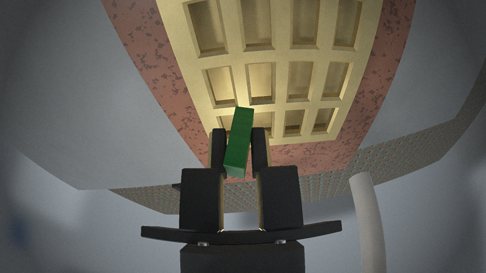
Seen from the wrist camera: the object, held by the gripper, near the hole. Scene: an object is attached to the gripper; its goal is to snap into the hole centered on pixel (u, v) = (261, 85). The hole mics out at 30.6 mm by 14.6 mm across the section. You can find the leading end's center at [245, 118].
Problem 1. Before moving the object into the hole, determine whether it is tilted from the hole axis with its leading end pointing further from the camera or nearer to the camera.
nearer
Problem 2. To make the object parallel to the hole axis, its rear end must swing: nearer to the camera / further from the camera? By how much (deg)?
12 degrees nearer
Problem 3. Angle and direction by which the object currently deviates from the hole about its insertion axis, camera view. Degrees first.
7° clockwise
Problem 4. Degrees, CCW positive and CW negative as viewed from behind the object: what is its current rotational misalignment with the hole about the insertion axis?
-7°
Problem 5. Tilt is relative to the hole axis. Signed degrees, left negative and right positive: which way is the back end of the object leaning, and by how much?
-12°
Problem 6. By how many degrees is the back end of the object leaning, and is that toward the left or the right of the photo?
12°, toward the left.
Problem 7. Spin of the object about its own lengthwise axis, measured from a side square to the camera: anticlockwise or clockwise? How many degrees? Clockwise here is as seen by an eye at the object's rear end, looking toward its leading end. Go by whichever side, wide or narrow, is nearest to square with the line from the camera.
5 degrees anticlockwise
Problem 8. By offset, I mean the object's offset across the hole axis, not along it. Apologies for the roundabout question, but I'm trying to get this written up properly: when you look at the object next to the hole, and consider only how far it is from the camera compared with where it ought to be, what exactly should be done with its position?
Move it closer to the camera
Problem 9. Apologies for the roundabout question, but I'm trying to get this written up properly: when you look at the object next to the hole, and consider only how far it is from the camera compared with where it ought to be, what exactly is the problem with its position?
It's too far from the camera
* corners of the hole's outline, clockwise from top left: [248, 66], [272, 64], [272, 101], [252, 103]
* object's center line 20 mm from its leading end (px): [239, 148]
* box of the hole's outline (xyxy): [248, 64, 272, 103]
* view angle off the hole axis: 37 degrees
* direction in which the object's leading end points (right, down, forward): [0.16, -0.90, 0.40]
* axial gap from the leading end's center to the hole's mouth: 17.4 mm
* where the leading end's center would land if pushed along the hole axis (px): [244, 100]
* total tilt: 17 degrees
